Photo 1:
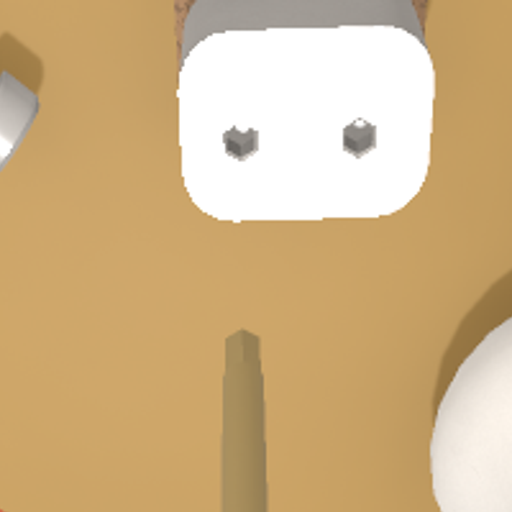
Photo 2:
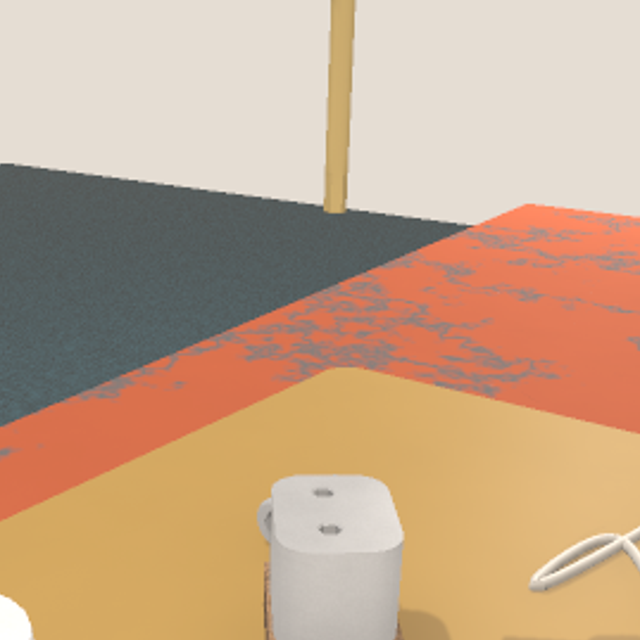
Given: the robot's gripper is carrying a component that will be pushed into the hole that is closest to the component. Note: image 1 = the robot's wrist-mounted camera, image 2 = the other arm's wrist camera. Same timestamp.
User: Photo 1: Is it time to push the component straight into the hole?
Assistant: Yes. It's lined up and straight, so guide it straight in.
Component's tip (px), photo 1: [242, 346]
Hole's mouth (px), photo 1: [240, 142]
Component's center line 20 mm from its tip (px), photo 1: [243, 417]
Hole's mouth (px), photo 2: [323, 491]
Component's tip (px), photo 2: [334, 212]
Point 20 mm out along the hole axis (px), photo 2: [326, 426]
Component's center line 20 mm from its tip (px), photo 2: [338, 130]
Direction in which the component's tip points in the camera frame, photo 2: [-0.06, 0.93, 0.36]
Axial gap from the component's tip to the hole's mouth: 79.0 mm
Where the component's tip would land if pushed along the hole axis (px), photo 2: [323, 491]
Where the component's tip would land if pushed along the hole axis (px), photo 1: [240, 142]
